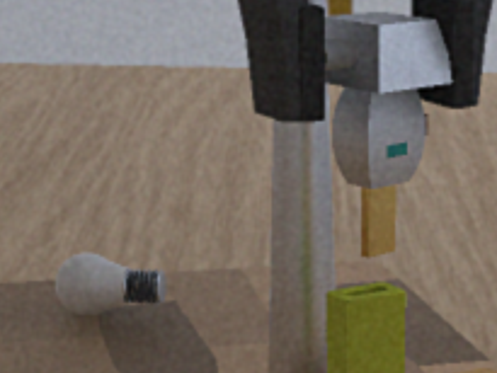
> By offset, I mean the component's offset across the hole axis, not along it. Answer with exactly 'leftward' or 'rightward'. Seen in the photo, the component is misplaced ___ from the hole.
rightward
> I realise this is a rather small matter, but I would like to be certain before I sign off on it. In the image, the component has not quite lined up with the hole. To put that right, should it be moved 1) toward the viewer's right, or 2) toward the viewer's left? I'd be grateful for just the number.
2
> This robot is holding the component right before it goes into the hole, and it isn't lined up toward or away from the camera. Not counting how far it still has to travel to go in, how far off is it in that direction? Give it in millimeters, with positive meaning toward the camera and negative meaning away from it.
+4.6 mm
